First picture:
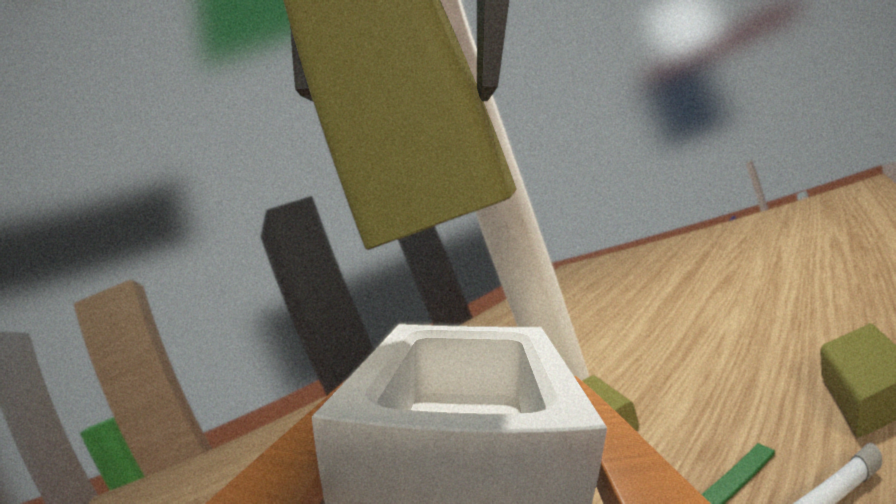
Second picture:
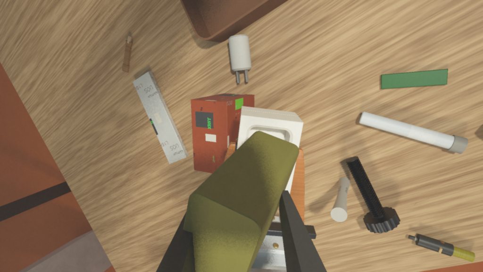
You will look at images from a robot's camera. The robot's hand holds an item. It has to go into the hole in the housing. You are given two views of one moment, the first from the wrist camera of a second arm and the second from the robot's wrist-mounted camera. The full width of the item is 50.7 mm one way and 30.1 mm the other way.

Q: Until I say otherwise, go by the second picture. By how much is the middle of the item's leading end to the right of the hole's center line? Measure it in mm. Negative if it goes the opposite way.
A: -1.0
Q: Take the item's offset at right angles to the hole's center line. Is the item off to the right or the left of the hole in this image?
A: The left
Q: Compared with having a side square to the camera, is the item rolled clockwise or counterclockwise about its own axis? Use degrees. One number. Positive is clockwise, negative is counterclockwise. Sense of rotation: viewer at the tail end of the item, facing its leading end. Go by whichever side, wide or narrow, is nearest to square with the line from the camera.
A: -13
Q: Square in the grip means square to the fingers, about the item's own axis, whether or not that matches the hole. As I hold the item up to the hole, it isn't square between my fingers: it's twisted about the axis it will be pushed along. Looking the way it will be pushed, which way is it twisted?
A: Clockwise
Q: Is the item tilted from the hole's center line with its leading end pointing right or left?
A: right
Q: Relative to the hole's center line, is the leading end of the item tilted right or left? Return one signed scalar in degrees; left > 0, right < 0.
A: -21
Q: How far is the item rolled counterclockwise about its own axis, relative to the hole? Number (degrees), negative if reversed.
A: -8
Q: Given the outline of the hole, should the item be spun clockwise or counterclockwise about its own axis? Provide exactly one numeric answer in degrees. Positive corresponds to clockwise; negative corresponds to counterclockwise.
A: -8
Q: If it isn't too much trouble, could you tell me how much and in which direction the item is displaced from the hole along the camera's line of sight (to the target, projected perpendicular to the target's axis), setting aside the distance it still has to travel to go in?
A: 6.9 mm toward the camera
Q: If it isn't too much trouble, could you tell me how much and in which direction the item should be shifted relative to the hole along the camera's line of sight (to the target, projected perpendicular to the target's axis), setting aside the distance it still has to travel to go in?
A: 6.9 mm away from the camera
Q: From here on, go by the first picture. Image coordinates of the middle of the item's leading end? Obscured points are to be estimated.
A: [456, 214]
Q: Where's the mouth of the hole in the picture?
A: [465, 359]
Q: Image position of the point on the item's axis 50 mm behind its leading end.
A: [387, 33]
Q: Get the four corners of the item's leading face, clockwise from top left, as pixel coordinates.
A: [360, 253], [427, 222], [516, 190], [509, 199]
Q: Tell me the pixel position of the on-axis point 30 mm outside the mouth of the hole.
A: [467, 229]
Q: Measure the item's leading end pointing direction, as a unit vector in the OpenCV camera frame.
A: [0.35, 0.93, 0.11]
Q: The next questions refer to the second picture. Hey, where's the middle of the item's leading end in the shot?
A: [266, 171]
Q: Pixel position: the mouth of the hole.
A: [265, 161]
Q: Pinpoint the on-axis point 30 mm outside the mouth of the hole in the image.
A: [269, 178]
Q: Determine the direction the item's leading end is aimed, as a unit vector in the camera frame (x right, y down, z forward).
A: [0.37, -0.34, 0.86]
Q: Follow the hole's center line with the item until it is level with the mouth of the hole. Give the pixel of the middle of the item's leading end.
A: [263, 153]
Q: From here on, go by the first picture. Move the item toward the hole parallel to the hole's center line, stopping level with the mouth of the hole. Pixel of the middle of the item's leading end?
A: [454, 351]
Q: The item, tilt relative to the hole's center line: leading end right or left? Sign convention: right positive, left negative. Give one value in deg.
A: 21
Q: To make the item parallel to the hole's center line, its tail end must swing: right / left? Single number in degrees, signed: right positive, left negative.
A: 21
